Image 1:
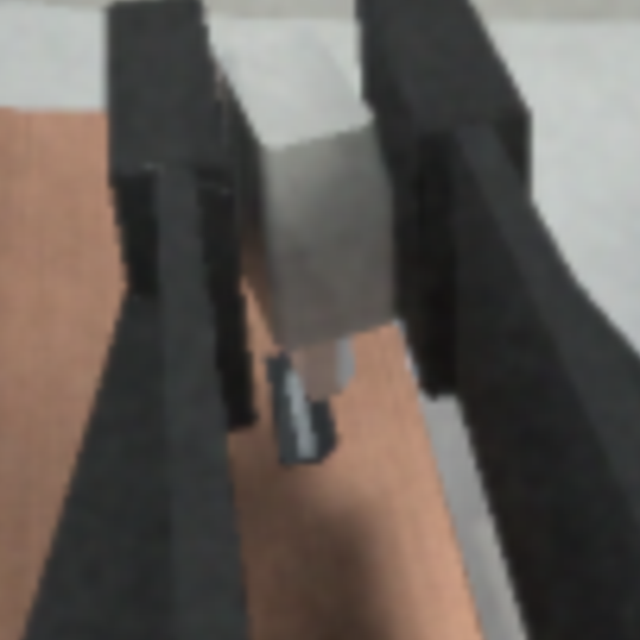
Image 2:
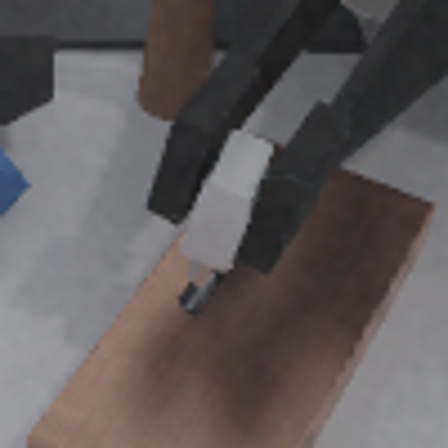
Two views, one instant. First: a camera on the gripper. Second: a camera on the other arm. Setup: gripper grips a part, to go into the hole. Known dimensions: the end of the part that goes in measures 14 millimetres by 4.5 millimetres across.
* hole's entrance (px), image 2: (200, 288)
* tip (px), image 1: (312, 346)
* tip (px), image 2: (204, 260)
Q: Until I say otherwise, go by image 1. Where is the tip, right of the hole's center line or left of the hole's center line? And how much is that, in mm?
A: 0.0 mm
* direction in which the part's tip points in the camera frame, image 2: [-0.14, 0.56, 0.82]
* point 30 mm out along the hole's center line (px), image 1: (346, 139)
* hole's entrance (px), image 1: (301, 406)
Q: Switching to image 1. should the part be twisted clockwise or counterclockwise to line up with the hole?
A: clockwise
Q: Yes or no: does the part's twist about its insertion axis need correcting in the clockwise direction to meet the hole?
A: Yes
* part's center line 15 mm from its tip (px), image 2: (224, 210)
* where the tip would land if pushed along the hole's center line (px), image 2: (201, 288)
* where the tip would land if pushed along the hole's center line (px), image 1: (301, 407)
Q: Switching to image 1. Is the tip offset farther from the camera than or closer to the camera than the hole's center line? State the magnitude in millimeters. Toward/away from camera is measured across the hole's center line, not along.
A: 0.0 mm
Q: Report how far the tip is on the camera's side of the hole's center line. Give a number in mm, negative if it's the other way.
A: 0.0
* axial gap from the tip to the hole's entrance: 7.6 mm
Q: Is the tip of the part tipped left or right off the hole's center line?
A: right
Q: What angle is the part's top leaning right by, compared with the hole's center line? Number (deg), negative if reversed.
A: -10
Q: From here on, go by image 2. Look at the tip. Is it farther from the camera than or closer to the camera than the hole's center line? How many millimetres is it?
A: 0.0 mm
